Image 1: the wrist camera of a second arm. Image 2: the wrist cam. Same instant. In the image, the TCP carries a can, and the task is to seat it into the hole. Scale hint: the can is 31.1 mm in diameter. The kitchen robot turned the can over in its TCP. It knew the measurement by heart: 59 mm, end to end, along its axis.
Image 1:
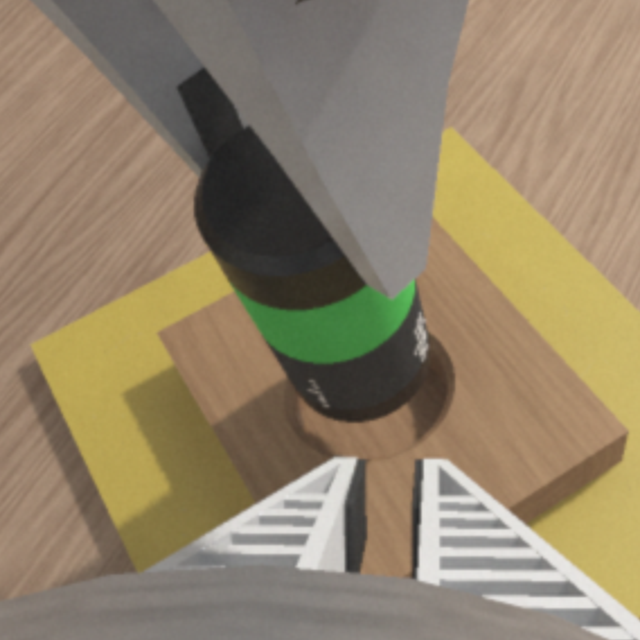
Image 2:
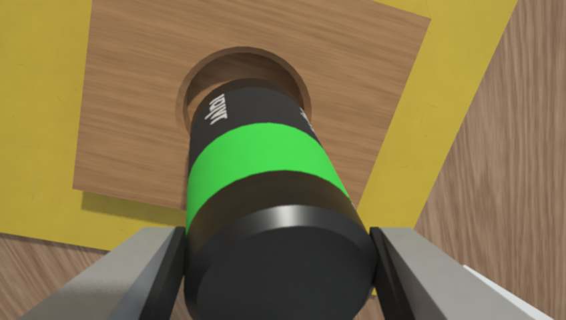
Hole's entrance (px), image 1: (369, 385)
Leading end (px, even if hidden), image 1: (361, 361)
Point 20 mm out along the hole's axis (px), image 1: (353, 333)
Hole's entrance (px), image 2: (244, 115)
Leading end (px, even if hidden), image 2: (248, 130)
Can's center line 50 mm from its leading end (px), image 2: (277, 255)
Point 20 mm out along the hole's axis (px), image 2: (245, 139)
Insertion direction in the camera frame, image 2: [-0.09, -0.40, 0.91]
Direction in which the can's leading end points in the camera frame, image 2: [-0.17, -0.49, 0.86]
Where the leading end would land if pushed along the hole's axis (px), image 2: (247, 117)
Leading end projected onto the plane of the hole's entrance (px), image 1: (370, 389)
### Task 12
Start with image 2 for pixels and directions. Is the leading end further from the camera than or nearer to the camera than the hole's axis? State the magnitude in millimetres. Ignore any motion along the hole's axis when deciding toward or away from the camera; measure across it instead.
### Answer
Further, 1 mm
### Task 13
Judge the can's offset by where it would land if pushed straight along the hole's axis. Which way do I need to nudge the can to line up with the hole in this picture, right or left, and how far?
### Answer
Left, 1 mm
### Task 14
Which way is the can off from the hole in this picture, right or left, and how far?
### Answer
Right, 1 mm
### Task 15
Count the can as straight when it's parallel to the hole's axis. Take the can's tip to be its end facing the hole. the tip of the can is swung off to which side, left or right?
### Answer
left
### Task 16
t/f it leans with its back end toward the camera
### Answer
false
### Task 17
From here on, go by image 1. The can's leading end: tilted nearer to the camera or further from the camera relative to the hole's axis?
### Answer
Further
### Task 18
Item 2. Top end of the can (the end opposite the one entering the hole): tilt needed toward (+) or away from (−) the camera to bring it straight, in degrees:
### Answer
-6.9°
